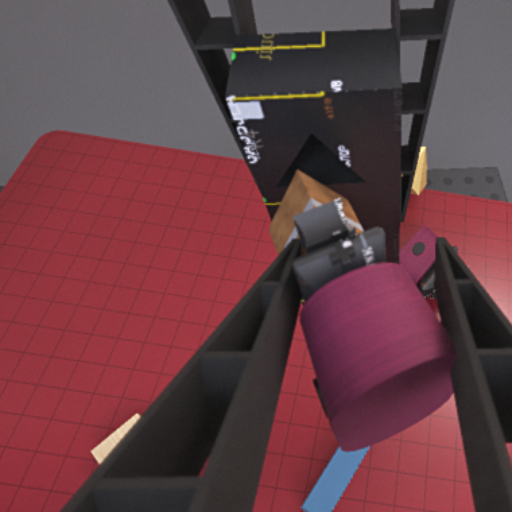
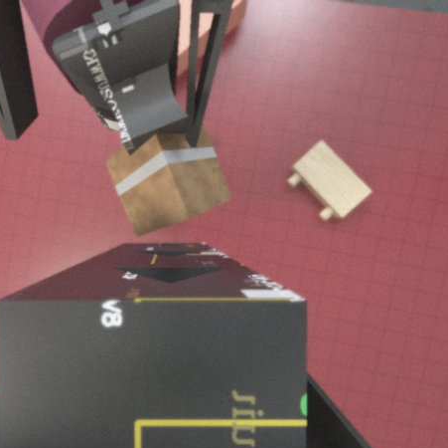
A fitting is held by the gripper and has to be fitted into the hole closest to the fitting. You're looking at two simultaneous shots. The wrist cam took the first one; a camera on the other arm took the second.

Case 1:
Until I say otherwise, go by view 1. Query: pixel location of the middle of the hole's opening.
x=318, y=169
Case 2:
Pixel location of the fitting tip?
x=304, y=198
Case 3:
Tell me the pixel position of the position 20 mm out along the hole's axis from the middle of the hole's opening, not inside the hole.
x=317, y=220
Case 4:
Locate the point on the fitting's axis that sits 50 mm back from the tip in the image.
x=368, y=340
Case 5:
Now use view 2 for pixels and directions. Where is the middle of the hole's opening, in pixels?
x=169, y=272
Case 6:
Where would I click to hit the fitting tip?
x=185, y=218
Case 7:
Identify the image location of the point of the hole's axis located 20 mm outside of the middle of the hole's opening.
x=169, y=190
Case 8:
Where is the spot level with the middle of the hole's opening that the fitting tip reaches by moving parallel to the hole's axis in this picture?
x=185, y=273
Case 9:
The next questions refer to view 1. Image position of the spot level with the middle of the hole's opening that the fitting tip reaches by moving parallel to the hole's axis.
x=305, y=165
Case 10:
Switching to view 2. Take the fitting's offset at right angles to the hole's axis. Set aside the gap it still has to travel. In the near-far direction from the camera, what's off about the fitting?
It's too near the camera.
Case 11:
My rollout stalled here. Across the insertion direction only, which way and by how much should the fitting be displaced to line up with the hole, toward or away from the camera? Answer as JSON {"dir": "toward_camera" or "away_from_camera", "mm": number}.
{"dir": "away_from_camera", "mm": 2.2}
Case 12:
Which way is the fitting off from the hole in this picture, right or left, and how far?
Right, 3.9 mm
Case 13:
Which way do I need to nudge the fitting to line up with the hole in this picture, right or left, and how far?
Left, 3.9 mm
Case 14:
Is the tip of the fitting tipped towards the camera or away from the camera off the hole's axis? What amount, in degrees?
away, 1.5°
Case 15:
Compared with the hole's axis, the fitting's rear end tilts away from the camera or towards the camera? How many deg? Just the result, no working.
towards, 1.5°
